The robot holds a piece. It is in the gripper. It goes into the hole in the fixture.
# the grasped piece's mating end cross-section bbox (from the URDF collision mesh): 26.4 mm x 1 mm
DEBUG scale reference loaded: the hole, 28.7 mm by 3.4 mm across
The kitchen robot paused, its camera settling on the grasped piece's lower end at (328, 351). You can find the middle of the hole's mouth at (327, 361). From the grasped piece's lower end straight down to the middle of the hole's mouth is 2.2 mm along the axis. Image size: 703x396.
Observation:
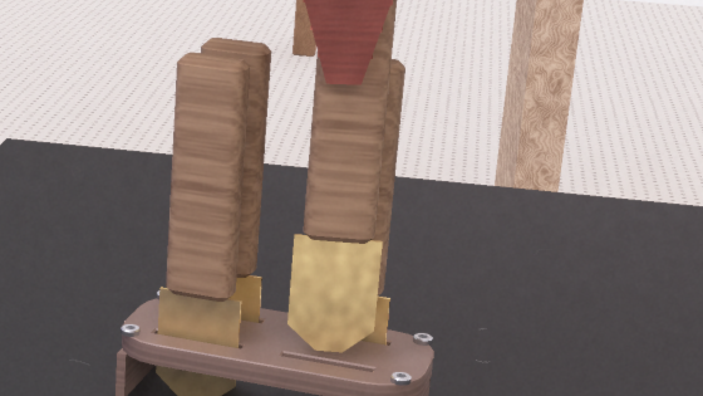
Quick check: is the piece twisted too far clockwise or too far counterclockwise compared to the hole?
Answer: counterclockwise
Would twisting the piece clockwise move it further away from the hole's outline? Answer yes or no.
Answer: No
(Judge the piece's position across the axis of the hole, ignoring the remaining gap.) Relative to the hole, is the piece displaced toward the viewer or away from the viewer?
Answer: Away from the viewer
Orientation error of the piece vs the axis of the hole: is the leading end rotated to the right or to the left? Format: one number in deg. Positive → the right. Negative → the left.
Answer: 0
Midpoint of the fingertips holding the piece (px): (344, 76)
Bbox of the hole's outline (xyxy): [280, 351, 374, 371]
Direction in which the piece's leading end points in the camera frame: [-0.05, 0.93, 0.35]
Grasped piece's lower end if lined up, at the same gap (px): (328, 354)
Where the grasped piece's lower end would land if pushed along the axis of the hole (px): (328, 357)
